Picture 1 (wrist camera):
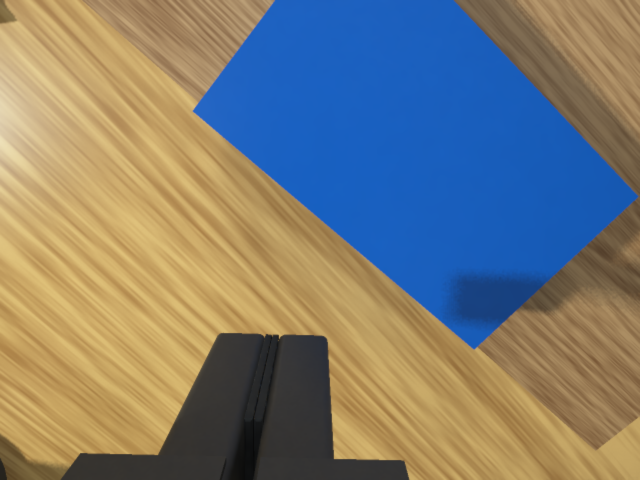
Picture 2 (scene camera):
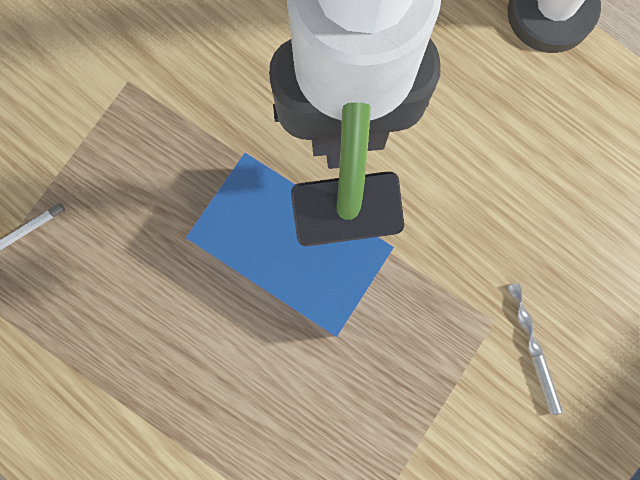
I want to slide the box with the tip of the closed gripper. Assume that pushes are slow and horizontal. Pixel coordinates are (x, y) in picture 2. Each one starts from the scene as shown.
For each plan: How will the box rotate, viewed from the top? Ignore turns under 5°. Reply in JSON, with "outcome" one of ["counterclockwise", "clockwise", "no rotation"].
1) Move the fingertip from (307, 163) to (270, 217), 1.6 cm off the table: {"outcome": "counterclockwise"}
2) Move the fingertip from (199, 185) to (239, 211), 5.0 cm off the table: {"outcome": "no rotation"}
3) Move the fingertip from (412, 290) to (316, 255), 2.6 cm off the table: {"outcome": "no rotation"}
